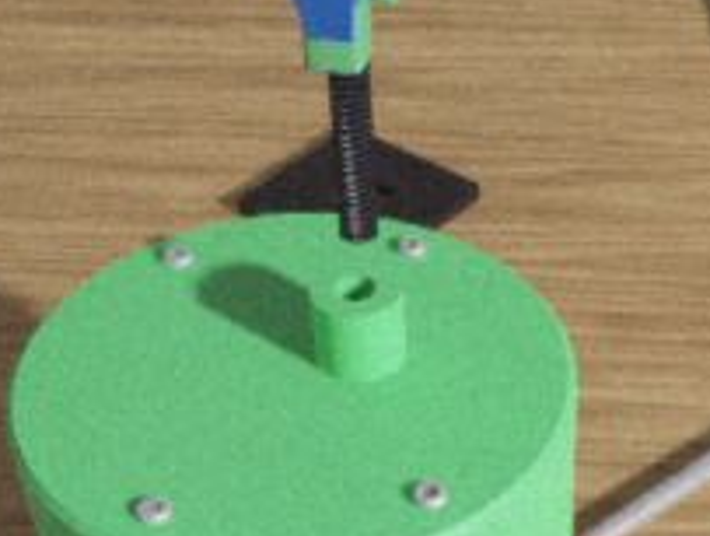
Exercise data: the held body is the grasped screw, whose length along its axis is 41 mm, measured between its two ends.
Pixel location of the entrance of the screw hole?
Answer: (355, 287)
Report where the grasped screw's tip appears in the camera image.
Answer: (359, 234)
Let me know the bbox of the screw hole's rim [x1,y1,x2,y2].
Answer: [334, 275, 376, 300]
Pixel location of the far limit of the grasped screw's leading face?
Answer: (358, 224)
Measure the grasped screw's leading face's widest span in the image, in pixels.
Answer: 40 px
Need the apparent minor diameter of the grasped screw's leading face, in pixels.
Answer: 20 px
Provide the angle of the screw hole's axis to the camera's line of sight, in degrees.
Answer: 54°
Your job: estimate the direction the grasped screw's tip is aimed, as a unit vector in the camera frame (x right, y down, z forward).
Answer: [-0.03, 0.72, 0.69]
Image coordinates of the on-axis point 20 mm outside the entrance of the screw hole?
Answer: (344, 169)
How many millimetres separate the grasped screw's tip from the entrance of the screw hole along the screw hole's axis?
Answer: 9 mm
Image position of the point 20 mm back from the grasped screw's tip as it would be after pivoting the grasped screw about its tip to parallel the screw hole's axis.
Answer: (348, 108)
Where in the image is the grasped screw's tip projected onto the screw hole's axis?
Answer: (350, 235)
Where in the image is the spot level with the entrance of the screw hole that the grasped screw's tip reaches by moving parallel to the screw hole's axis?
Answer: (363, 287)
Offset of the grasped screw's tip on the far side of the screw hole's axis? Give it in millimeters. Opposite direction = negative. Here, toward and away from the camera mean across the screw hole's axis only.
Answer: 0
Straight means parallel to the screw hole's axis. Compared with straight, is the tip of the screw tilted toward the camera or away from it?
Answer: The tip is tilted 5° toward the camera.
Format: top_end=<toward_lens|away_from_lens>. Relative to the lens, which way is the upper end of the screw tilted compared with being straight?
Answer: top_end=away_from_lens
